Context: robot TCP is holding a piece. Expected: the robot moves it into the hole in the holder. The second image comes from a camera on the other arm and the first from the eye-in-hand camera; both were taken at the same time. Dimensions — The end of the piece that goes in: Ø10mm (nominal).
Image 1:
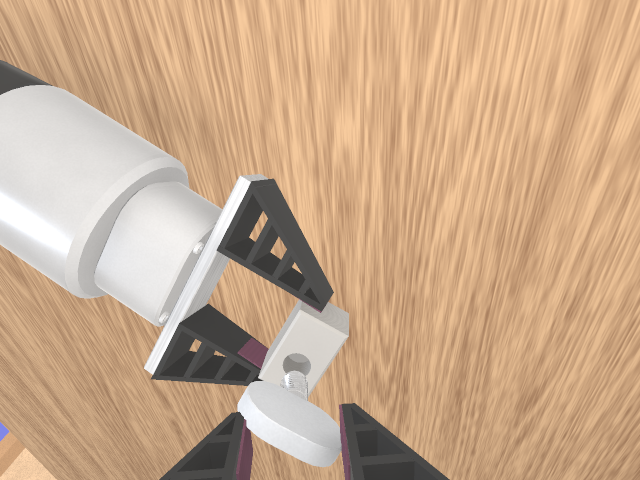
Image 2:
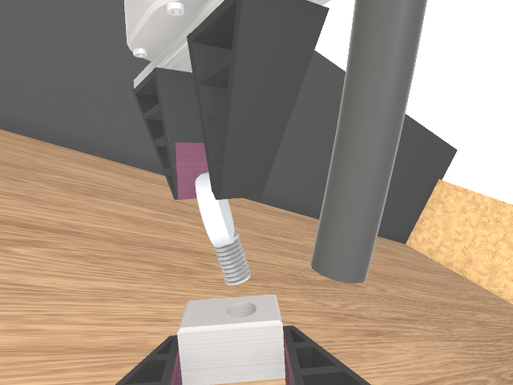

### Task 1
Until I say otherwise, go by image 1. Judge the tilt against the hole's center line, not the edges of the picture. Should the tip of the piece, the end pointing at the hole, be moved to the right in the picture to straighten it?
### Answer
Yes
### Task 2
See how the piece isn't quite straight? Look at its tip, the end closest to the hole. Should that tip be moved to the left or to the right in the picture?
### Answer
Right
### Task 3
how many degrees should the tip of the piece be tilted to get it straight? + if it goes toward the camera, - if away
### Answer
+12°
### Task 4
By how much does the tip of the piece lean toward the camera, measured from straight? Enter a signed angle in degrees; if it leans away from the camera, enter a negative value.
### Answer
-12°
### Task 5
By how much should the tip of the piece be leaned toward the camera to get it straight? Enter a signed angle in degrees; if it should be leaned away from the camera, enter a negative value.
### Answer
12°
